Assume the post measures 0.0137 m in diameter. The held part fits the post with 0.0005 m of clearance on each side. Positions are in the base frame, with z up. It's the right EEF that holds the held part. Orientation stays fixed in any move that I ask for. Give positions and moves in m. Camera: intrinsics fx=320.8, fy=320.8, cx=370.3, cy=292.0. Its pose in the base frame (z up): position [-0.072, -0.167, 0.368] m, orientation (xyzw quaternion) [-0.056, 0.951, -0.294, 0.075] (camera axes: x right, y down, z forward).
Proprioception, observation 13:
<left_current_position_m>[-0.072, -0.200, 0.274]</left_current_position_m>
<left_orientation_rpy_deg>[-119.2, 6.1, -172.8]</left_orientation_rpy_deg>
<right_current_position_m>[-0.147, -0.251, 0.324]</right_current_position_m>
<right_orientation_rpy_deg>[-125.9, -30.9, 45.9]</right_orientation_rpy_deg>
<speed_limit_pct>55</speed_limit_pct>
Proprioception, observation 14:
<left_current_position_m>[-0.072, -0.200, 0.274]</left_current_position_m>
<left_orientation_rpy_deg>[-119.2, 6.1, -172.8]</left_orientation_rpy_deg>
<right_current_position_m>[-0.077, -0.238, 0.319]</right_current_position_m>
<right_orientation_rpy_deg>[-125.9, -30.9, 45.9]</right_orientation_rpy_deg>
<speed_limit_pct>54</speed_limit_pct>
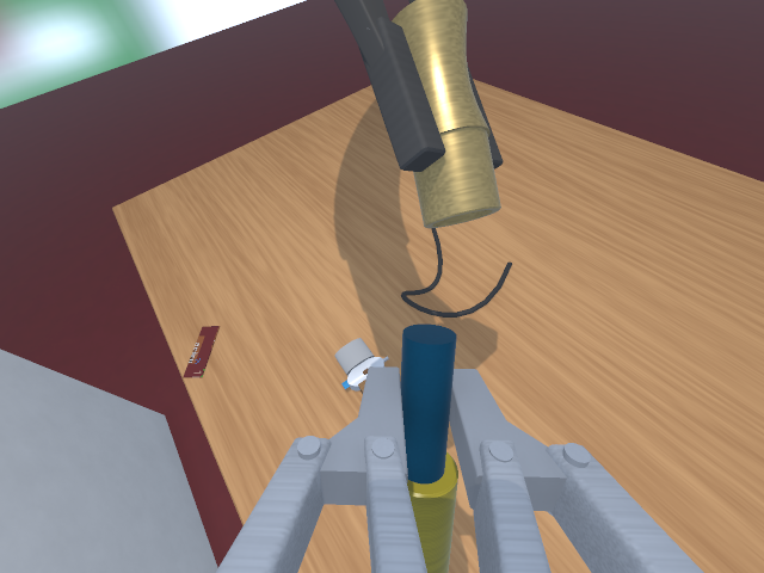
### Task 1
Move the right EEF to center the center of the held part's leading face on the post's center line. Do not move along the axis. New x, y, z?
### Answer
[-0.071, -0.234, 0.323]

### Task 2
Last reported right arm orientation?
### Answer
[-125.9, -30.9, 45.9]
